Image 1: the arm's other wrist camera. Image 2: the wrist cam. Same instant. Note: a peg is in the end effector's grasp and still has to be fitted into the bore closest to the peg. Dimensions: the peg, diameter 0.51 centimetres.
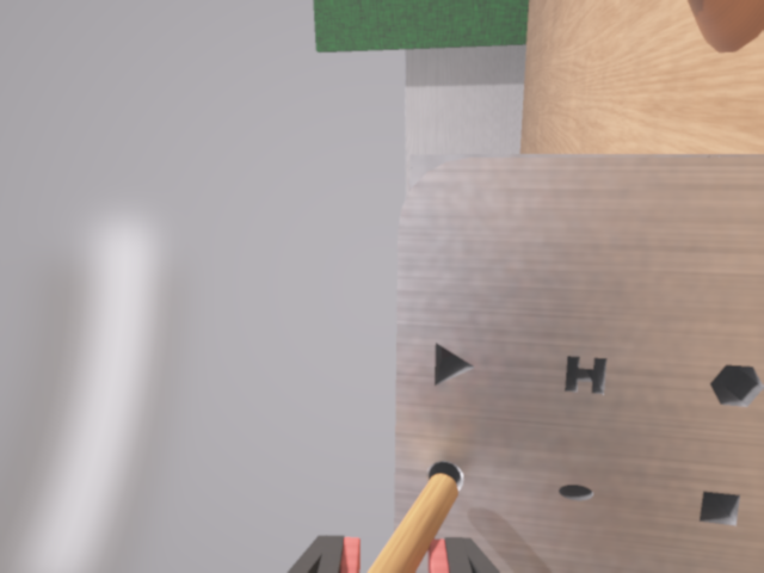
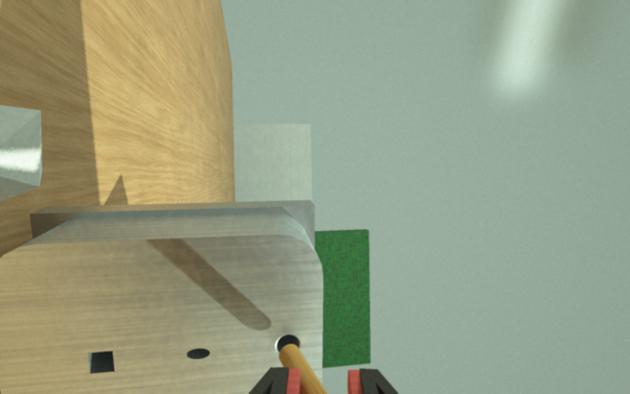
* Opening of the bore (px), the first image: (444, 478)
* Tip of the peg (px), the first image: (443, 488)
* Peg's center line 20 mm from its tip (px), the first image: (396, 565)
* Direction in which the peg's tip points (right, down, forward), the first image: [0.41, -0.18, 0.89]
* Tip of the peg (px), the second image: (289, 354)
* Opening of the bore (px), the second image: (288, 345)
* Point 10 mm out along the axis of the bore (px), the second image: (292, 371)
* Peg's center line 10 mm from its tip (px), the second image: (303, 379)
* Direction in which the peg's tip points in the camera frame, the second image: [-0.39, -0.16, 0.91]
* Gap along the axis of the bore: 0.0034 m
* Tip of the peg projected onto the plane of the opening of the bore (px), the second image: (287, 346)
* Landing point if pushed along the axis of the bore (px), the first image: (445, 478)
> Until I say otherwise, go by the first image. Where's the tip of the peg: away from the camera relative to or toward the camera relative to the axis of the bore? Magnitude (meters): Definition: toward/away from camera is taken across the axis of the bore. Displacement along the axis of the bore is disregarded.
0.0000 m
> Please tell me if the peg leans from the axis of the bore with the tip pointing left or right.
Right
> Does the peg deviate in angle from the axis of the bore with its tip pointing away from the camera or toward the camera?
Toward
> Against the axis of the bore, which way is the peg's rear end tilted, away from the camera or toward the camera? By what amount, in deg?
Away, 2°
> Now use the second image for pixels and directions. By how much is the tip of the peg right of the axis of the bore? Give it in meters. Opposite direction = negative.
-0.0001
